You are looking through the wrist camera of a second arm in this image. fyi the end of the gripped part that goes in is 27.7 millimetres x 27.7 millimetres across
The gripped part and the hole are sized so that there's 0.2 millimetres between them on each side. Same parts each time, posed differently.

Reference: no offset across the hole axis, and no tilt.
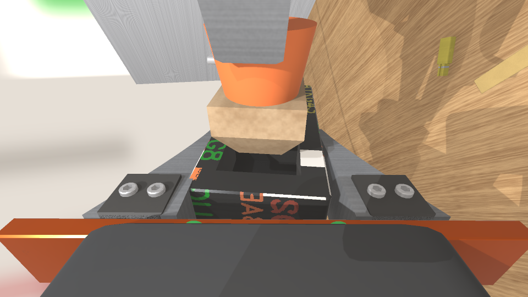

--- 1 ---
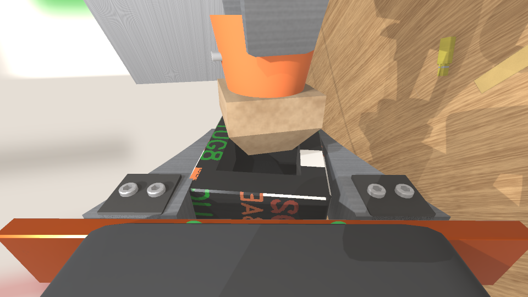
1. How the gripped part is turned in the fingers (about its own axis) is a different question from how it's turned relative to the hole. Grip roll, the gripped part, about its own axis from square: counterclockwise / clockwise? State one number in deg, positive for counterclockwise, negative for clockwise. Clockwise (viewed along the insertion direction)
0

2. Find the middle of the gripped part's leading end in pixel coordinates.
(265, 142)

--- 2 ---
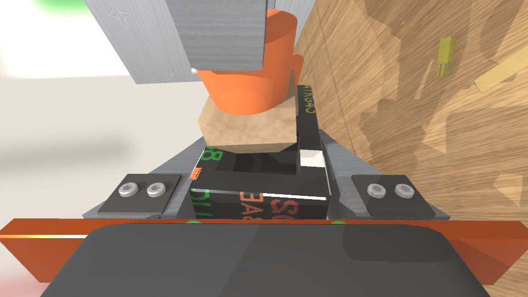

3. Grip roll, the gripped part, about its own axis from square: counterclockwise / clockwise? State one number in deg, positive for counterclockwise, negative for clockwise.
0

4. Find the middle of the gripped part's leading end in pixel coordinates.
(259, 138)

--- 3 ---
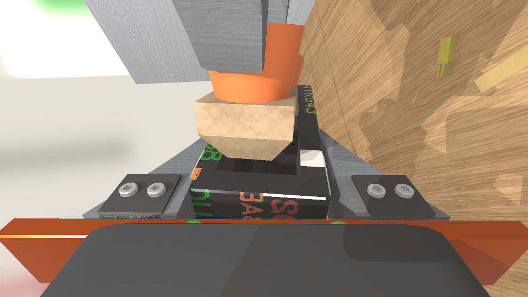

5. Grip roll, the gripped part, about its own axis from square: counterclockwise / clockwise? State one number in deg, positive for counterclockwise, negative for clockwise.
5

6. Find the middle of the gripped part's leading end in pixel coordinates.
(253, 149)

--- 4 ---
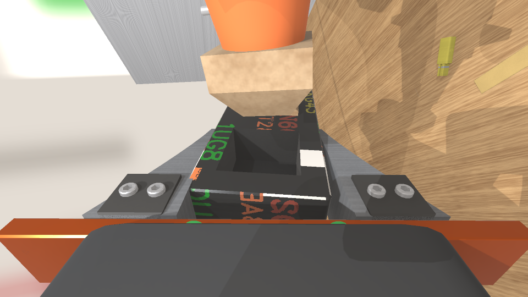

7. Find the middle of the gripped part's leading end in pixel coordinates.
(269, 106)

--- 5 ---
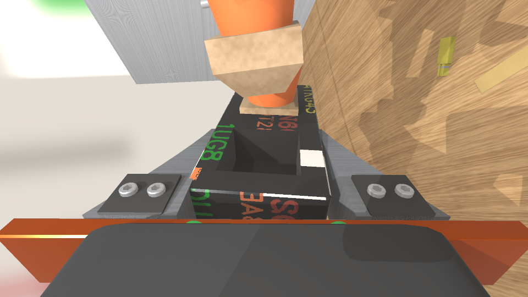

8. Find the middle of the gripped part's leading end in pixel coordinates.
(265, 88)

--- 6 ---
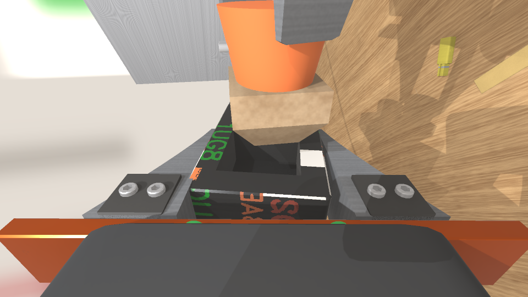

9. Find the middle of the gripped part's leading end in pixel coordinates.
(273, 132)
